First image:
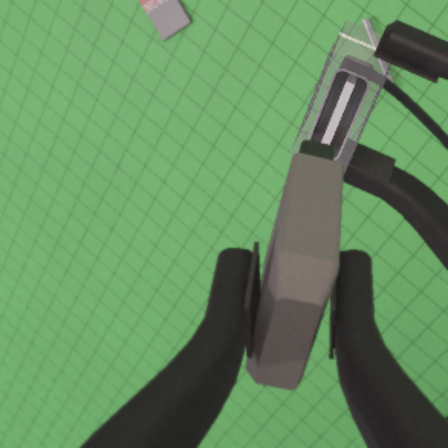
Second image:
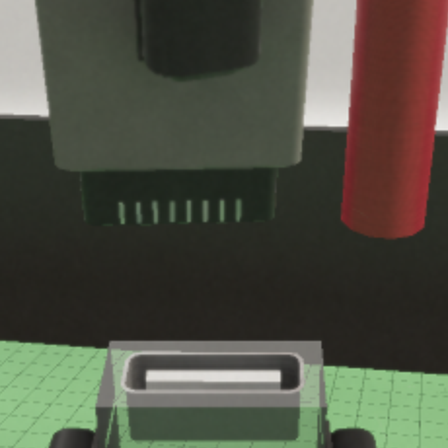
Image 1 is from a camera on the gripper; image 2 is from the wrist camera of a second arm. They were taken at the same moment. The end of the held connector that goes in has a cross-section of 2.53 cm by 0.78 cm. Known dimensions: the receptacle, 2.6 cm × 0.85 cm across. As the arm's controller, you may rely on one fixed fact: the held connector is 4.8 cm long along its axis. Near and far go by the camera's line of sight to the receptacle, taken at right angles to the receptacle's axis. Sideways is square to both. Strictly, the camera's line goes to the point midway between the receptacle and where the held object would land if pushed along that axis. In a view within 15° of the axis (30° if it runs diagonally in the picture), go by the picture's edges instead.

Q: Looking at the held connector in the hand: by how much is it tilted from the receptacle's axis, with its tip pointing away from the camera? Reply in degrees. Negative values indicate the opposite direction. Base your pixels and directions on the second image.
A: +9.5
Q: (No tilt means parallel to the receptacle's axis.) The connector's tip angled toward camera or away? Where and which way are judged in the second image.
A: away
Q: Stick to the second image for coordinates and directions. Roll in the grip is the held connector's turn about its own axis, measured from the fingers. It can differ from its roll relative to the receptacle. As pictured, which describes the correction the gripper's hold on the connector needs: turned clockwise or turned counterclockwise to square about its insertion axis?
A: It needs to be turned counterclockwise.
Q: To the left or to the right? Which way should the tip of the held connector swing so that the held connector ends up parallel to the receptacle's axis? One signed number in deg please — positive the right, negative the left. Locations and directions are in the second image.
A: +1.3
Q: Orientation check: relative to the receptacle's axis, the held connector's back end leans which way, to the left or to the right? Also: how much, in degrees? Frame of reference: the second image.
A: right, 1.3°
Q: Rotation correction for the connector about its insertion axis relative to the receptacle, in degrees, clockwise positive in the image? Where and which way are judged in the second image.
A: +5.3
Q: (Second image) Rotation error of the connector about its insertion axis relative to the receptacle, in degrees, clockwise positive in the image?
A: -5.3
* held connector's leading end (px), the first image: (306, 186)
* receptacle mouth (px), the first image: (336, 116)
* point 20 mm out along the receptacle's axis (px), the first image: (320, 155)
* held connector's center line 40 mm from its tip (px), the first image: (290, 312)
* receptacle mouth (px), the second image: (213, 372)
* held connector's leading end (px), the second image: (180, 206)
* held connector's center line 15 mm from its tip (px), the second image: (178, 112)
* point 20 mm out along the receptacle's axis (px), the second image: (210, 259)
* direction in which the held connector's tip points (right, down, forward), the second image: [-0.05, 0.77, 0.64]
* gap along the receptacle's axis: 28.4 mm
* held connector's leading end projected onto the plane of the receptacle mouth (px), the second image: (187, 372)
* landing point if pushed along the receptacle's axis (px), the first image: (331, 127)
